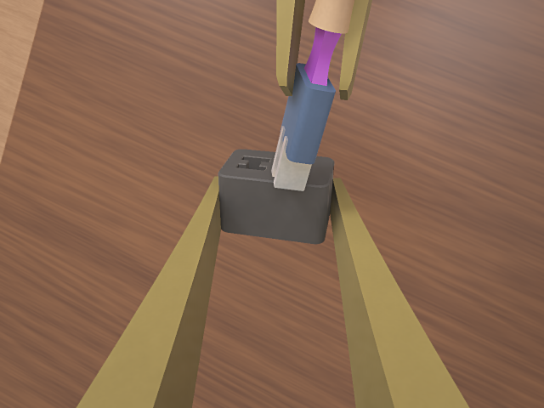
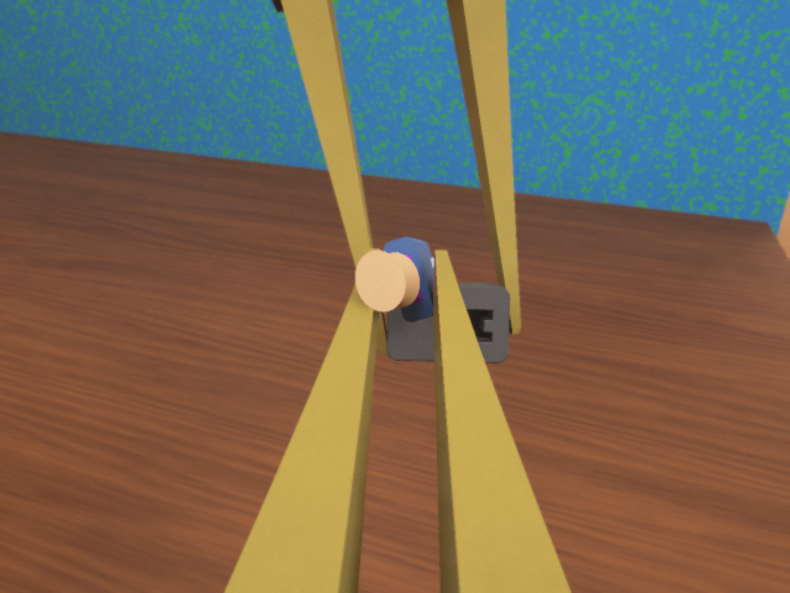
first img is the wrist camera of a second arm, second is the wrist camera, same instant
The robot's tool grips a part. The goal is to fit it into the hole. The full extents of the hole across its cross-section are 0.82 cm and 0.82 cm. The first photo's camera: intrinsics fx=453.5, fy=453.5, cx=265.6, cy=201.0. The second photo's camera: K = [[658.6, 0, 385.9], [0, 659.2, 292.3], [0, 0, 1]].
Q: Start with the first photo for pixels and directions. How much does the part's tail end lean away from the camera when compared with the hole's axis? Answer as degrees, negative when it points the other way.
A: -4

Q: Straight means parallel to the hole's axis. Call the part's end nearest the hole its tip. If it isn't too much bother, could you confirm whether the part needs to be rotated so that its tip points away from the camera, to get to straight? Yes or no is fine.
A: No

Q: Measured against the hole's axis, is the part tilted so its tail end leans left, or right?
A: right

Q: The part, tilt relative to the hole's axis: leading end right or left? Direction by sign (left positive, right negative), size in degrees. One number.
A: 11

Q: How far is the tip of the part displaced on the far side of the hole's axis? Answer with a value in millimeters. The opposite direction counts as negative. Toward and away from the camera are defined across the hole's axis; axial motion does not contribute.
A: -14.0

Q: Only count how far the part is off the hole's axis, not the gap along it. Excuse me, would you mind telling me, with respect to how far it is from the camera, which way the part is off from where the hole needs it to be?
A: Too near the camera

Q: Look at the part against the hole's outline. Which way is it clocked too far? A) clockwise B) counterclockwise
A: B

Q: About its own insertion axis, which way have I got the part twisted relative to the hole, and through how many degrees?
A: Counterclockwise, through 18 degrees.

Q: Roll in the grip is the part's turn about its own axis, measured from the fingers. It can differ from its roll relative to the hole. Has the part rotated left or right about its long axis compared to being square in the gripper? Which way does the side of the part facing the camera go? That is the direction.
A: right
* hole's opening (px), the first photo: (253,162)
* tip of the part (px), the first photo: (287,181)
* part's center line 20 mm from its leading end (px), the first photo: (306,110)
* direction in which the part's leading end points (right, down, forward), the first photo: [-0.20, 0.82, 0.54]
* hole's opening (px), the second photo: (476,325)
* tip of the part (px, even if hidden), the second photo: (430,278)
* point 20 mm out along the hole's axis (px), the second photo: (485,335)
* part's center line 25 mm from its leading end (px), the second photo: (411,279)
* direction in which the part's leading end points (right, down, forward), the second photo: [0.23, -0.03, 0.97]
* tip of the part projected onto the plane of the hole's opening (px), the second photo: (430,278)
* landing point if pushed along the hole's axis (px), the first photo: (286,185)
